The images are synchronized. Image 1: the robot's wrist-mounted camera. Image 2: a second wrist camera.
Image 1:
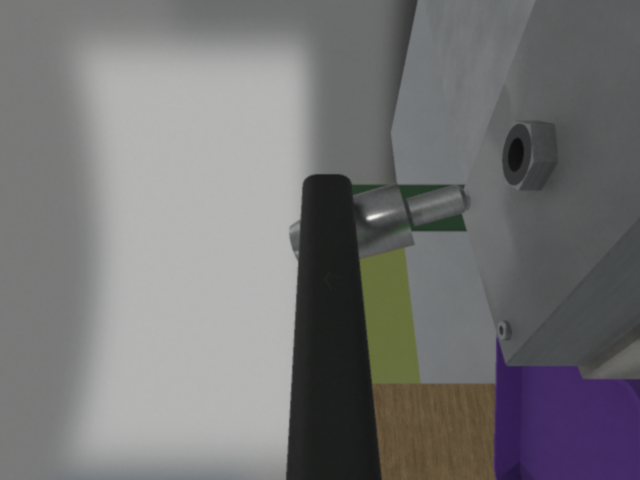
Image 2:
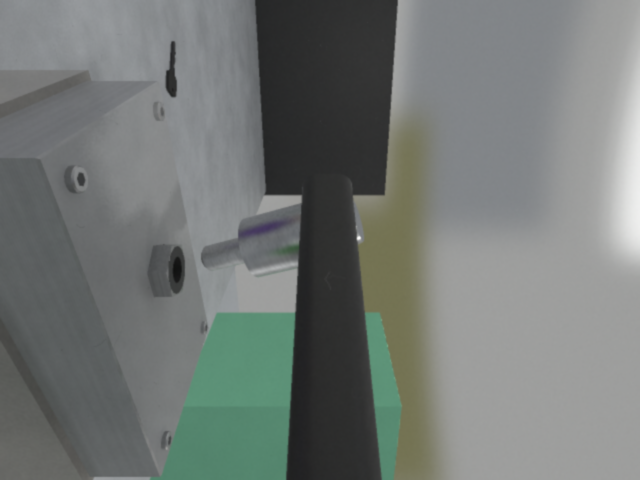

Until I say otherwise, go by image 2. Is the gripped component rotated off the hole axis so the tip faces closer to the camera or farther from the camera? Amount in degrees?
farther, 15 deg
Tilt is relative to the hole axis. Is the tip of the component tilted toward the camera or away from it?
away
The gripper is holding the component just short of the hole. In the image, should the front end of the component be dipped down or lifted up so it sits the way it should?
up
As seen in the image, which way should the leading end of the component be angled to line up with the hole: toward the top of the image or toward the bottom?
top
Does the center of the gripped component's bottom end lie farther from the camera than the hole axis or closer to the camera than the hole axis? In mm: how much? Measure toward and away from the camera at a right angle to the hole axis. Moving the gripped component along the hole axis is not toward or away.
closer, 7.3 mm
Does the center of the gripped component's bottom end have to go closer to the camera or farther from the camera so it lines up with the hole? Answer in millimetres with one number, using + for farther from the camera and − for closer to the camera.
+7.3
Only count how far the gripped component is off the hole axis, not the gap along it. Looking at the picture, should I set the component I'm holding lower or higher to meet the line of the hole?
lower
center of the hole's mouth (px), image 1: (515, 155)
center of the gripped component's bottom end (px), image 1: (464, 197)
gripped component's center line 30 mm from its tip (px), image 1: (312, 240)
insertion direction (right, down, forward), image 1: [1.00, 0.00, 0.00]
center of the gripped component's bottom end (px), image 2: (205, 259)
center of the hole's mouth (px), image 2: (177, 269)
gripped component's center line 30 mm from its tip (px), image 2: (341, 225)
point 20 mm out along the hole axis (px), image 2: (264, 269)
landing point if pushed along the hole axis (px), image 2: (165, 259)
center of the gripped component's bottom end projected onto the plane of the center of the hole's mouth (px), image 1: (510, 197)
